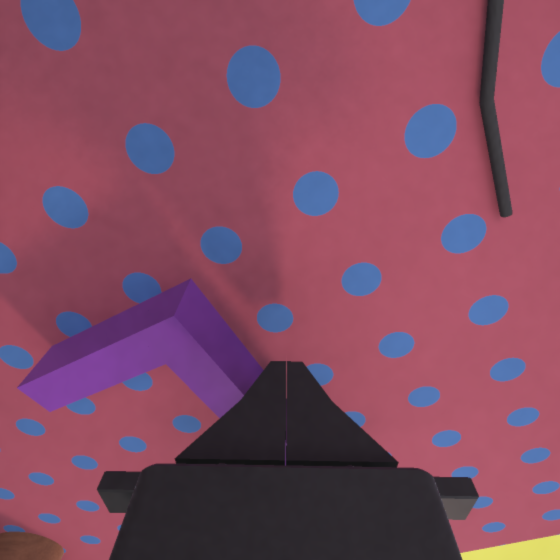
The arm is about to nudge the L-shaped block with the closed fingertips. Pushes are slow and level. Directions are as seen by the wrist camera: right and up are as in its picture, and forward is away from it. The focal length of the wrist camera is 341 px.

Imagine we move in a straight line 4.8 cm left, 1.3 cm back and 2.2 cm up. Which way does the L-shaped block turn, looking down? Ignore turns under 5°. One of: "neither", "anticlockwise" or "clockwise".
anticlockwise
